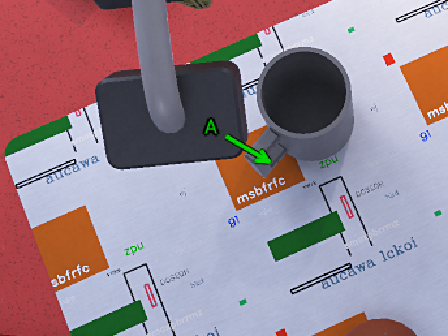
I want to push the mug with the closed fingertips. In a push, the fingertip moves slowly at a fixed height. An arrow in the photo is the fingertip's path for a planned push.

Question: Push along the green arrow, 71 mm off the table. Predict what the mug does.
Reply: It slides, and turns counterclockwise by about 20° (seen from above).
